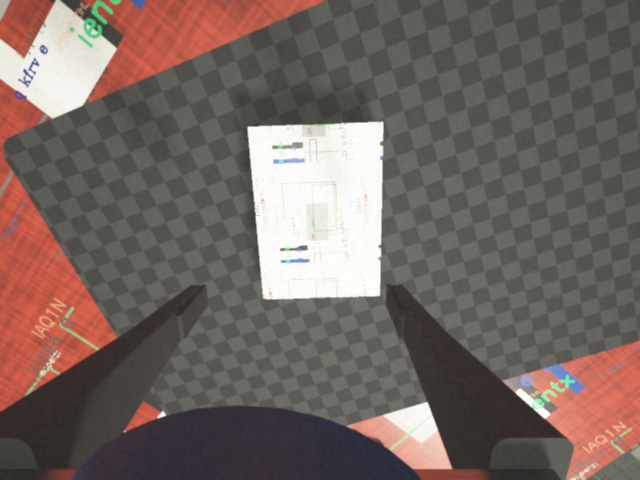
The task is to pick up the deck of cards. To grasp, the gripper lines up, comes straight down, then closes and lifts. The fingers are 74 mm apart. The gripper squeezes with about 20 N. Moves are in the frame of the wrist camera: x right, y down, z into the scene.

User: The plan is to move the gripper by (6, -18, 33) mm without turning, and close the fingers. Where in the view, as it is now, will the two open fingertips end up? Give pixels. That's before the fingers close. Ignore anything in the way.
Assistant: (242, 248) and (384, 248)

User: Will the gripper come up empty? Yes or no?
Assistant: Yes

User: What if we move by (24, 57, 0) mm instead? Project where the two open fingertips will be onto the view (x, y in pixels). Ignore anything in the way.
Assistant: (264, 430) and (442, 430)

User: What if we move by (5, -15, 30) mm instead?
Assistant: (237, 255) and (382, 255)

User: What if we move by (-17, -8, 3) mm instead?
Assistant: (169, 274) and (343, 273)

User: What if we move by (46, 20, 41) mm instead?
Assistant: (317, 318) and (454, 317)

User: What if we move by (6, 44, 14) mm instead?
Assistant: (232, 384) and (393, 384)

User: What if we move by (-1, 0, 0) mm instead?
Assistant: (205, 294) and (383, 294)
